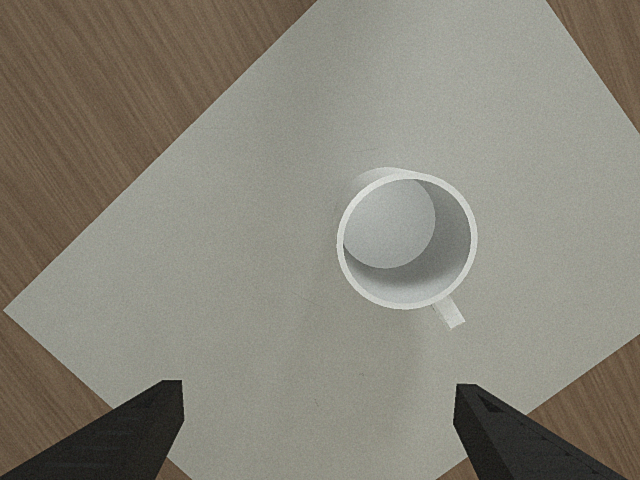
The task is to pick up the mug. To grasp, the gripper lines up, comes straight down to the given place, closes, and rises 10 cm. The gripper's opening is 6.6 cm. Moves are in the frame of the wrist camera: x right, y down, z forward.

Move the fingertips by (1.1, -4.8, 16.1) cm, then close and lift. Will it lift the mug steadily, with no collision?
Yes

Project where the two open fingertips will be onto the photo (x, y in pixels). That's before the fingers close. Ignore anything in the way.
(285, 226) and (388, 227)
